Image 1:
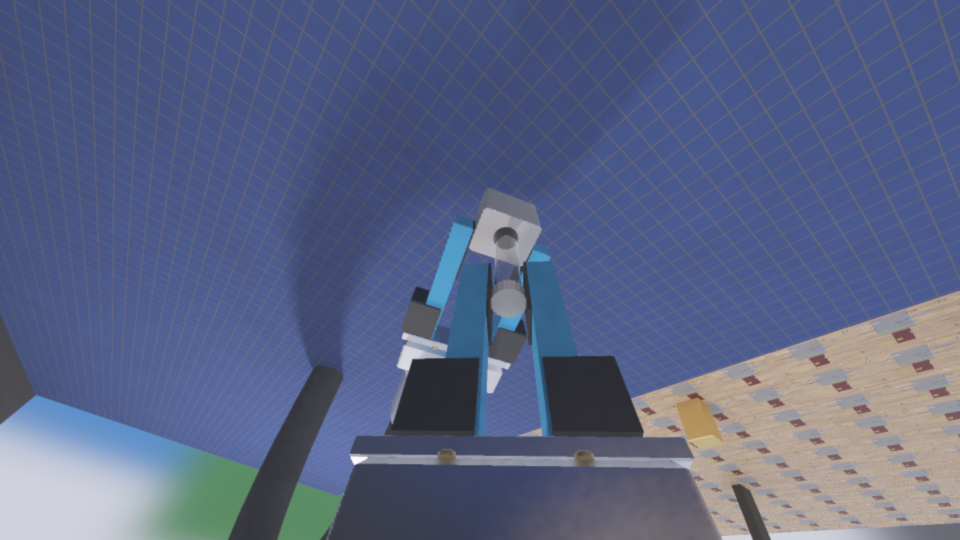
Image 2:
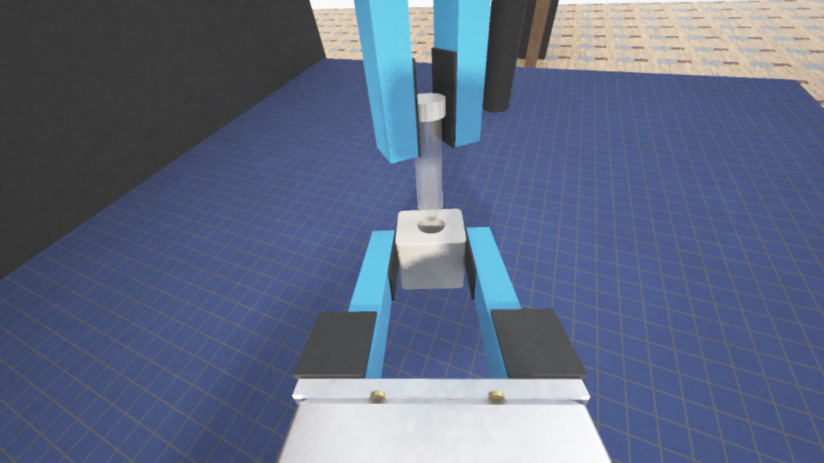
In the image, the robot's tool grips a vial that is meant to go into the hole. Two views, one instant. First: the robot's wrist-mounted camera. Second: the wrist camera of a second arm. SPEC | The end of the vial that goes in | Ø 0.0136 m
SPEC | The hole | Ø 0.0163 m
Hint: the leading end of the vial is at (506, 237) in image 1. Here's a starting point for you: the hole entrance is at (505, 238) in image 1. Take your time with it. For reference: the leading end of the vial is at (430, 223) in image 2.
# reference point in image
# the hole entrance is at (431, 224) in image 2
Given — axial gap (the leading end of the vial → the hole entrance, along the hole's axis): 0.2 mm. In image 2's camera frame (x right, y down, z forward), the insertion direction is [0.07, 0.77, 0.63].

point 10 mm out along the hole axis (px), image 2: (430, 211)
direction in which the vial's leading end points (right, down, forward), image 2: [0.08, 0.77, 0.63]
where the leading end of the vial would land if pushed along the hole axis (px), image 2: (430, 223)
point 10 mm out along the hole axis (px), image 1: (506, 245)
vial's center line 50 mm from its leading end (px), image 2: (427, 141)
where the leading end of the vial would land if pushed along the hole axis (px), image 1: (506, 237)
